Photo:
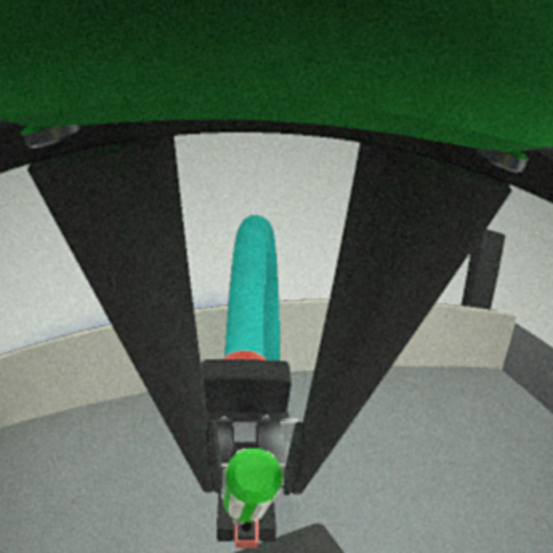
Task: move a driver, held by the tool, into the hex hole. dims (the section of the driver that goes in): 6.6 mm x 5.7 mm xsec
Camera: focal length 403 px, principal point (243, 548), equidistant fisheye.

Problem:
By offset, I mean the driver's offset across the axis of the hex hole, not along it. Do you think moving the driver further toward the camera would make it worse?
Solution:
No
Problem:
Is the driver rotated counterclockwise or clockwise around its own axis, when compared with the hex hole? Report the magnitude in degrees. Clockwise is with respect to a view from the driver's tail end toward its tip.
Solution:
Hard to tell from this view: probably between 4° clockwise and 30° counterclockwise. A closer look or another angle would help.
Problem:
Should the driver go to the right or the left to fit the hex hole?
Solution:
It should go to the right.
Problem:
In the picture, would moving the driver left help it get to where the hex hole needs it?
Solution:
No
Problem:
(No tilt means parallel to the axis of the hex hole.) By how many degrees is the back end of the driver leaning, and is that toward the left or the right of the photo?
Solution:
4°, toward the right.
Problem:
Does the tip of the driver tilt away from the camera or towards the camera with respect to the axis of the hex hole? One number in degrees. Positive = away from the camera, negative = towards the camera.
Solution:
+8
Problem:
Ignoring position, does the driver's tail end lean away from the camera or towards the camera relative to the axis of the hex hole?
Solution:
towards
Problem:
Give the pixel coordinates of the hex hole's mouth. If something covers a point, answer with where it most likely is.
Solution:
(246, 526)
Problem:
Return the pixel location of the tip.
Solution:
(238, 520)
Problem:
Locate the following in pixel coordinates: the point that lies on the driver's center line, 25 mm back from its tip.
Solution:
(241, 512)
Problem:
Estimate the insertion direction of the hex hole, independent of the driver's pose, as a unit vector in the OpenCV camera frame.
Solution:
[0.00, 0.23, 0.97]
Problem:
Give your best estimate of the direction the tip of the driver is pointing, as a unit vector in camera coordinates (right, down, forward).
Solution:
[-0.07, 0.10, 0.99]
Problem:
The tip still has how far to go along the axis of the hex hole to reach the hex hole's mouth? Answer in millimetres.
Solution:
Unclear from this far: roughly 0 to 20 mm. A closer look would help.
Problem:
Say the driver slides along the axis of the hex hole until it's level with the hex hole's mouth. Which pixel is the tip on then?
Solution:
(238, 523)
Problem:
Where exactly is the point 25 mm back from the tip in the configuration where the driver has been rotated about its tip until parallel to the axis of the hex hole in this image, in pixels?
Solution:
(237, 506)
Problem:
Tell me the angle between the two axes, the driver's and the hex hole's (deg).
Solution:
9
